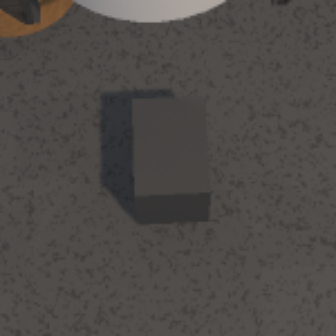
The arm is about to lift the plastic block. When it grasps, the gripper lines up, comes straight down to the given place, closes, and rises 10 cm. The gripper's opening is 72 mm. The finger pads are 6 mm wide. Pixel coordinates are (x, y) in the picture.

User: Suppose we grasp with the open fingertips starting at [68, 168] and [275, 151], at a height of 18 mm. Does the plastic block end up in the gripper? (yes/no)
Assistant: yes
